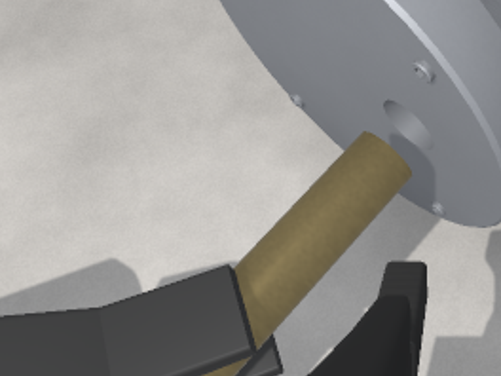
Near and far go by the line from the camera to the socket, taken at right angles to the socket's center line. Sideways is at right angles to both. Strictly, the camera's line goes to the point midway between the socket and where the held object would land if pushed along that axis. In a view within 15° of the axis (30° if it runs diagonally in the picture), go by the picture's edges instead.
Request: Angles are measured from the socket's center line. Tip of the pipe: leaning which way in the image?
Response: Left
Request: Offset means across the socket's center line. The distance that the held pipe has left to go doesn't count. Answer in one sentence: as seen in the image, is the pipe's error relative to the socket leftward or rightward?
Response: Its error is rightward.
